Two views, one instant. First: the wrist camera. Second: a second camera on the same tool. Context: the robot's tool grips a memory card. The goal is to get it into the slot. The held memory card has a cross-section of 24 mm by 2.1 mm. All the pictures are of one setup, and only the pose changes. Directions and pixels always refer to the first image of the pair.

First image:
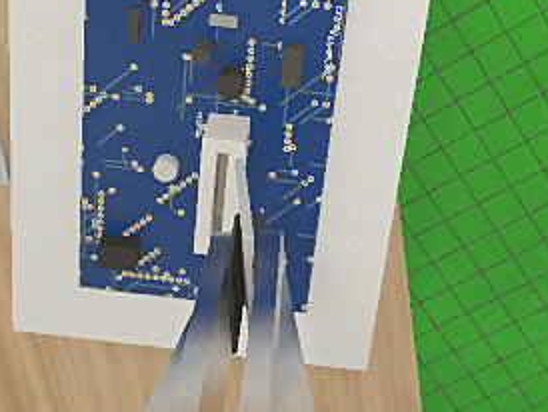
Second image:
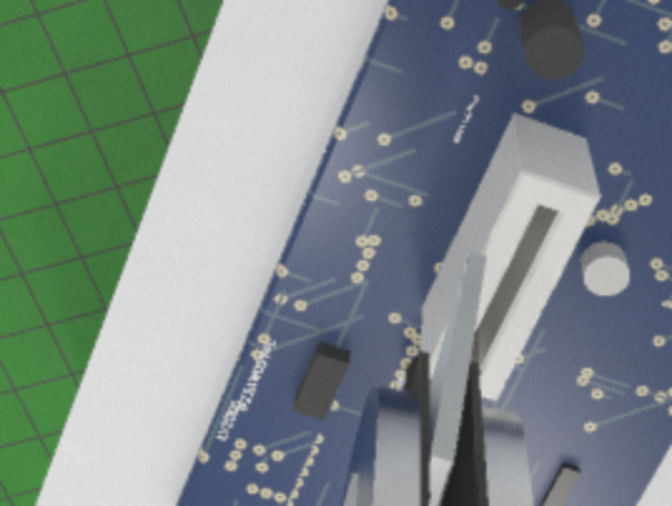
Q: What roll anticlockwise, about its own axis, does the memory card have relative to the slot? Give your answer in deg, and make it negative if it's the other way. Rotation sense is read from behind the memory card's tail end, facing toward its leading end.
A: 8.1
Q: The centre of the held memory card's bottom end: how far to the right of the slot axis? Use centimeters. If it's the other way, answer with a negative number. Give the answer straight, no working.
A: 0.56
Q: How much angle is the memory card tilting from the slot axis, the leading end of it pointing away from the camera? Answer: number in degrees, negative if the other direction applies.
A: 1.7
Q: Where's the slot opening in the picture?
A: (218, 200)
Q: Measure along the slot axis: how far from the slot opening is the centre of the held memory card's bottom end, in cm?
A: 0.68 cm

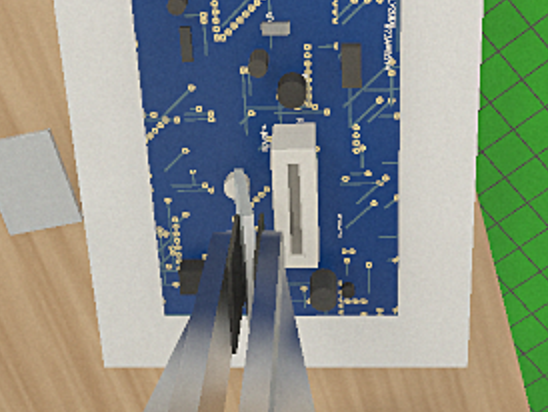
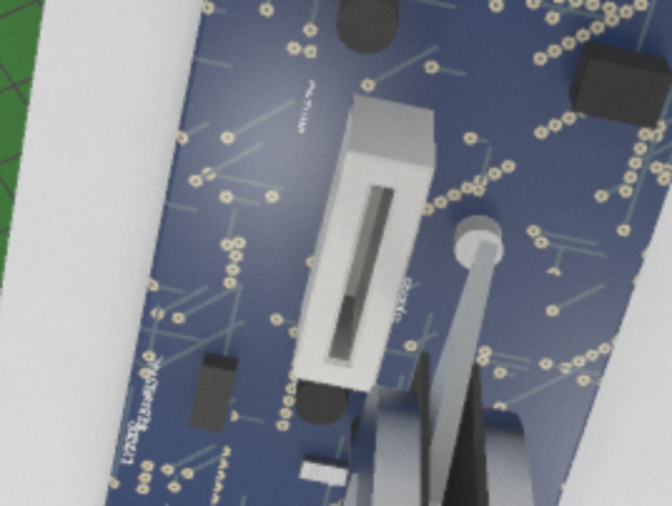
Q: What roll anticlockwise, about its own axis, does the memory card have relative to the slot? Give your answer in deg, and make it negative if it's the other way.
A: 0.0
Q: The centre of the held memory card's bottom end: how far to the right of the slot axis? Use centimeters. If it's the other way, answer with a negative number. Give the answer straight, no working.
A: -1.23
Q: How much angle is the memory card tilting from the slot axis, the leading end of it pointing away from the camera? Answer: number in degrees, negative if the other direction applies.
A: 13.3
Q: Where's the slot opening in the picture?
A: (295, 211)
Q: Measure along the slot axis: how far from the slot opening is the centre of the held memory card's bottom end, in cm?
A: 0.27 cm
